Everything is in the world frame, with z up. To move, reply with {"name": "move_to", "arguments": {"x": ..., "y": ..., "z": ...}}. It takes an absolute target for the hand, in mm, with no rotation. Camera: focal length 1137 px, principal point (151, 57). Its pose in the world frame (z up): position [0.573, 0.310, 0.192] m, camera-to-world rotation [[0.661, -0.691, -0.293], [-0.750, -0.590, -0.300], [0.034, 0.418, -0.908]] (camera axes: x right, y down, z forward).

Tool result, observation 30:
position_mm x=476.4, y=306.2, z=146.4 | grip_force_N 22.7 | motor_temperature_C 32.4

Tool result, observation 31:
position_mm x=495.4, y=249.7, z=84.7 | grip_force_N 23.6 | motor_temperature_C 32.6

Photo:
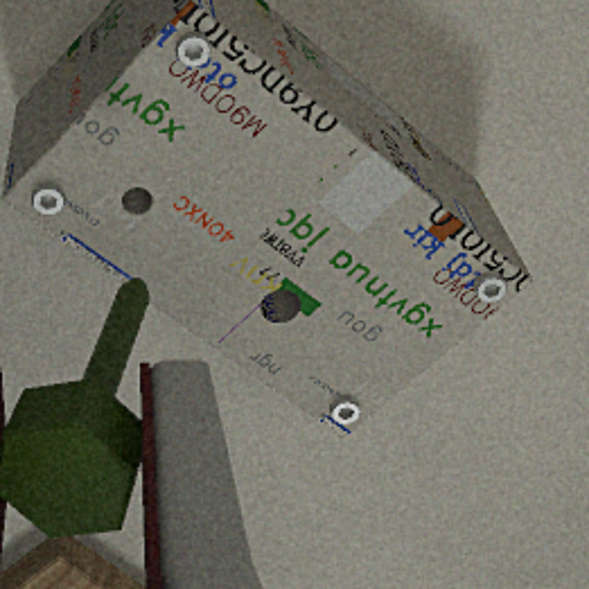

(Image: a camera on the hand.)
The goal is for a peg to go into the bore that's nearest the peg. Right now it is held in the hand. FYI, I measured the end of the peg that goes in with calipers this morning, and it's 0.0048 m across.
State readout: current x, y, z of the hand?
x=495.4, y=249.7, z=84.7

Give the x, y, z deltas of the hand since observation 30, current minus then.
x=19.0, y=-56.5, z=-61.7

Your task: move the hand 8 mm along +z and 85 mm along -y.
{"name": "move_to", "arguments": {"x": 495.4, "y": 164.7, "z": 92.7}}

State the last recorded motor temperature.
32.6 C

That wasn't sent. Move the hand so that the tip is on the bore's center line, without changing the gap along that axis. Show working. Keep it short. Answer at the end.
Now at x=495.4, y=249.7, z=84.7
Move by x=0.7, y=0.0, z=0.0
x: 495.4 + 0.7 = 496.1
y: 249.7 + 0.0 = 249.7
z: 84.7 + 0.0 = 84.7
Answer: {"name": "move_to", "arguments": {"x": 496.1, "y": 249.7, "z": 84.7}}
